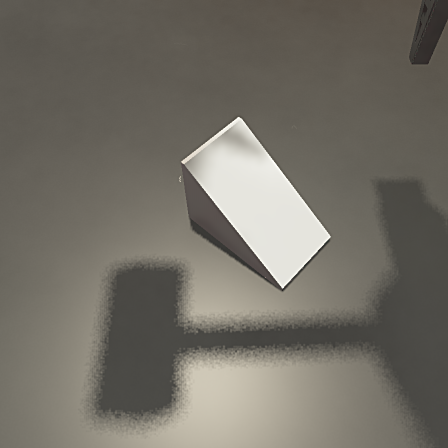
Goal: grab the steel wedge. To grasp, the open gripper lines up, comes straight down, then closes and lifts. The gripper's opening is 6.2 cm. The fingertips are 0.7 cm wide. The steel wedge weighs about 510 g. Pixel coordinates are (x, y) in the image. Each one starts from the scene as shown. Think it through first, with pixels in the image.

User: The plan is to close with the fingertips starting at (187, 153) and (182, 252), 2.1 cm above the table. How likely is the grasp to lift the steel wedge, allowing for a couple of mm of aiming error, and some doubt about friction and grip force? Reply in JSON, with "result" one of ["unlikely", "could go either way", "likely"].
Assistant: Way in: clear.
The fingers overlap it by 2.5 cm from their tips.
They meet a corner or a slope.
That's too steep for friction to hold.
Answer: {"result": "unlikely"}

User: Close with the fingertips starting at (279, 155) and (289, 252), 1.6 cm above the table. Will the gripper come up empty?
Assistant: Way in: clear.
The fingers overlap it by 1.2 cm from their tips.
They meet a corner or a slope.
That's too steep for friction to hold.
Answer: Yes.
